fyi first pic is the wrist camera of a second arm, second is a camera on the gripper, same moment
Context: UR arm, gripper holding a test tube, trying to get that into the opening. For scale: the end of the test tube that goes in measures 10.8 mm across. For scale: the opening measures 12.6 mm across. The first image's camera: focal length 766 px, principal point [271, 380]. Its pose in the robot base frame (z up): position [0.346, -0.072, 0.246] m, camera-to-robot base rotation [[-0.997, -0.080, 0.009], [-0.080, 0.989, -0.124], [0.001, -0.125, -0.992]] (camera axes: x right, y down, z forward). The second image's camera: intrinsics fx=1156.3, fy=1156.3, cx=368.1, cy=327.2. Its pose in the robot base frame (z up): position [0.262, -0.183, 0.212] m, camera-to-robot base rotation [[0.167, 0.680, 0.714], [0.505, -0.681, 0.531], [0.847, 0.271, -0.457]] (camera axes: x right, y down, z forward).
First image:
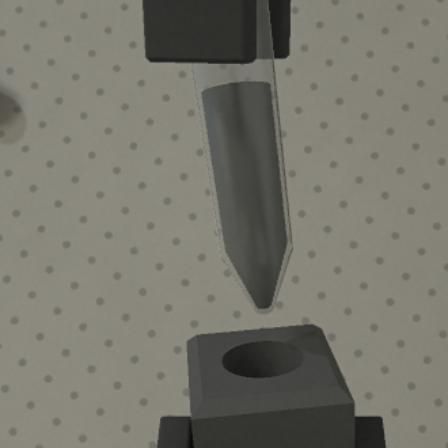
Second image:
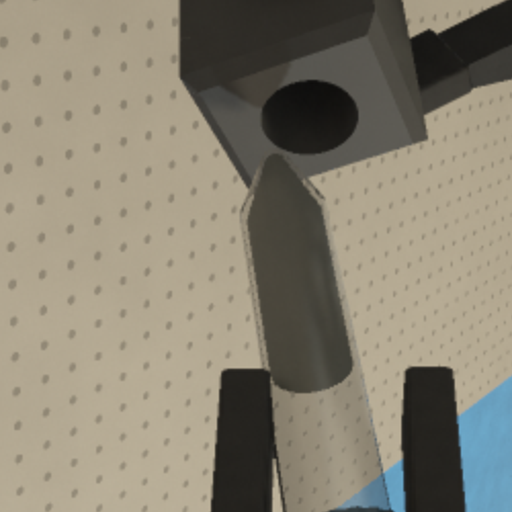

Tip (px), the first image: [264, 310]
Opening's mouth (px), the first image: [262, 358]
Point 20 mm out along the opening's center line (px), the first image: [255, 230]
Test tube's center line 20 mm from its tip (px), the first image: [247, 183]
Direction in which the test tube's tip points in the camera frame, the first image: [0.11, 0.84, 0.52]
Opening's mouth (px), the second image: [309, 118]
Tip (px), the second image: [273, 155]
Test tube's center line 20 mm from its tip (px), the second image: [295, 280]
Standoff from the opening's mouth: 5.8 mm
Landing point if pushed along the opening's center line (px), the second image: [271, 124]
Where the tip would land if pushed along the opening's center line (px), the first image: [266, 344]
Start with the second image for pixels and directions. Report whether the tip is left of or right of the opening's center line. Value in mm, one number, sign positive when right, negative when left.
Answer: -4.9
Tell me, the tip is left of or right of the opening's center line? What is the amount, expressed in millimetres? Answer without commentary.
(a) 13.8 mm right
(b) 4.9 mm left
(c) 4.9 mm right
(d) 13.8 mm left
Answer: b
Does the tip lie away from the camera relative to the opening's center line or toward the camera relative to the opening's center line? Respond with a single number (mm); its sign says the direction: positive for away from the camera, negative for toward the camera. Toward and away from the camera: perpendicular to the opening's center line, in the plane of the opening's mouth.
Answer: 0.5
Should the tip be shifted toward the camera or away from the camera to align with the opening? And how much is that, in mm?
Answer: 0.5 mm toward
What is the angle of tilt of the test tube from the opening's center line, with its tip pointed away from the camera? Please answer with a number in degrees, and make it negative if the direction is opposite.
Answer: -3
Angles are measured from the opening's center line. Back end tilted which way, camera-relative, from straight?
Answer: Away from the camera.
